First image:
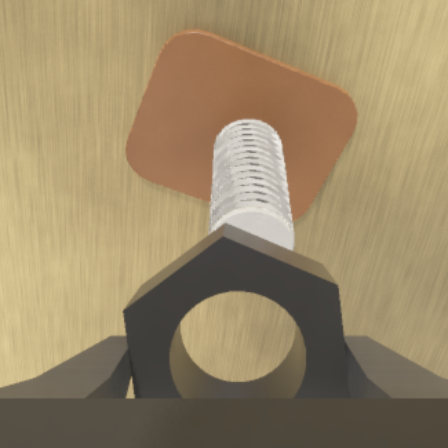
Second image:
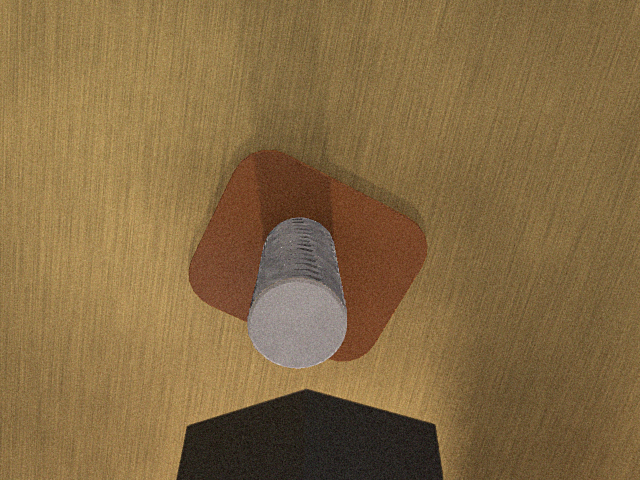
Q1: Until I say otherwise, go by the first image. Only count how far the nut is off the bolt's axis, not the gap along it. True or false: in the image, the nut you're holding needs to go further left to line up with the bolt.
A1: False

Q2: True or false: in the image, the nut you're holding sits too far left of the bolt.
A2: True

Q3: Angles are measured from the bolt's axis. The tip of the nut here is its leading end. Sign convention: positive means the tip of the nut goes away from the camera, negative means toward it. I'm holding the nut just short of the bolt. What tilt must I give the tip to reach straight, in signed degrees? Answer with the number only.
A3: -28

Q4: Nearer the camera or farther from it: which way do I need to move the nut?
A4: Farther from it.
